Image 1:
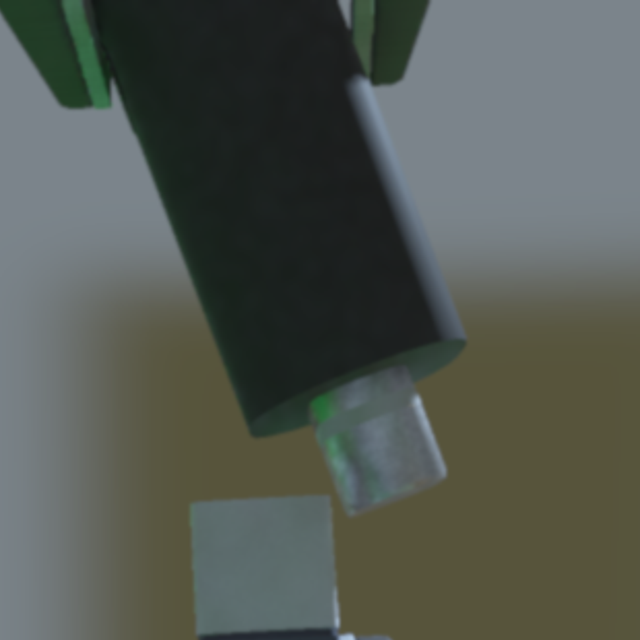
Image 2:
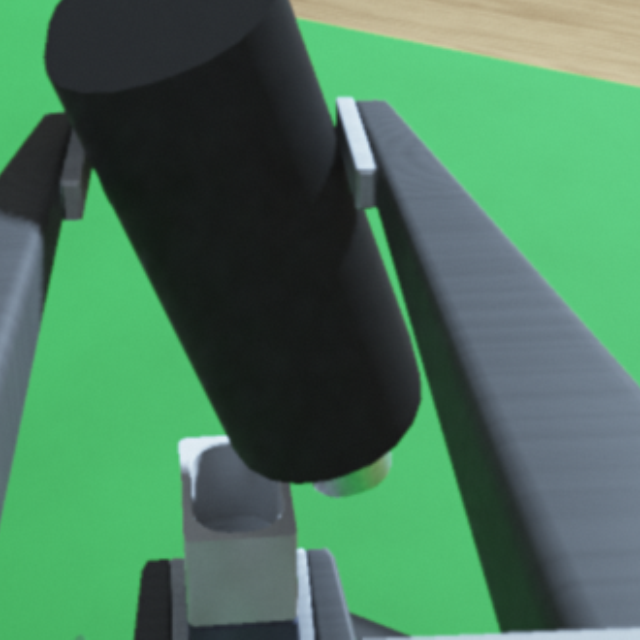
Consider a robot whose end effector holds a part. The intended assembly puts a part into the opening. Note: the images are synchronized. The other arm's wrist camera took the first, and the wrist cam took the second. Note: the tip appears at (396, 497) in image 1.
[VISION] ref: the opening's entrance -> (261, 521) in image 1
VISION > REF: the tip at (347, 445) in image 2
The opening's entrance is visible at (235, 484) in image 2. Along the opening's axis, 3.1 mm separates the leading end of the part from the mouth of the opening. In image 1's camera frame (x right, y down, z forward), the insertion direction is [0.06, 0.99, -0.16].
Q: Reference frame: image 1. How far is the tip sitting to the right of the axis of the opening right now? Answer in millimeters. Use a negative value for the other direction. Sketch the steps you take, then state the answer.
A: Tip at (396, 497), opening at (261, 521)
Gap along the axis ≈ 3.1 mm
Pushed straight in, it lands at (398, 520)
Its miss has a component of 136.5 px to the right
Scale that way ≈ 7.56 px/mm
Offset = 136.5 / 7.56 = 18.1 mm
=> 18.1

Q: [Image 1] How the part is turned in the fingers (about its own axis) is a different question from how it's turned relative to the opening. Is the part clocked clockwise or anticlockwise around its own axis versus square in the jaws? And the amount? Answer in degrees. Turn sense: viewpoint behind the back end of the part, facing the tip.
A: Anticlockwise, 2°

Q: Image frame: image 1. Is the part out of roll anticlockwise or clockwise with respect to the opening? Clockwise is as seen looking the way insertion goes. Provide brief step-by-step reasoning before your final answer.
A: Across its tip, its midline runs from (351, 515) to (441, 480)
Matched to the opening, that would run from (351, 514) to (441, 480)
So it's rolled about 2° clockwise
=> Clockwise

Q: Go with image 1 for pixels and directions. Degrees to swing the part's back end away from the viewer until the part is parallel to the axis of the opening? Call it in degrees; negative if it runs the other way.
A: 11

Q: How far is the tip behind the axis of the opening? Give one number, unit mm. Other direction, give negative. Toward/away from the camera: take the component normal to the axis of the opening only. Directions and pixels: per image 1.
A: 4.8

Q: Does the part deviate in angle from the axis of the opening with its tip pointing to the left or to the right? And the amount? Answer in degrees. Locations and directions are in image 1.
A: Right, 17°

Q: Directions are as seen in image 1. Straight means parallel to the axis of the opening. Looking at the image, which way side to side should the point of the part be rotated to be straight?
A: Left
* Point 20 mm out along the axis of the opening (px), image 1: (253, 375)
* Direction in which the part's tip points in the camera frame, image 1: [0.36, 0.93, 0.01]
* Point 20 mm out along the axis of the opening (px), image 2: (231, 378)
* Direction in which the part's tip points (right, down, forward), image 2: [0.33, 0.80, 0.50]
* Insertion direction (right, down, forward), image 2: [0.04, 0.93, 0.36]
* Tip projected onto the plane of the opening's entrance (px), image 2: (347, 461)

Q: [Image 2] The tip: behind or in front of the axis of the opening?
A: Behind

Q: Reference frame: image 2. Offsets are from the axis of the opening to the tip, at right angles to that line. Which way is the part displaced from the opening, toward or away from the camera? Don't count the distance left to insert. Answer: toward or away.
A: away
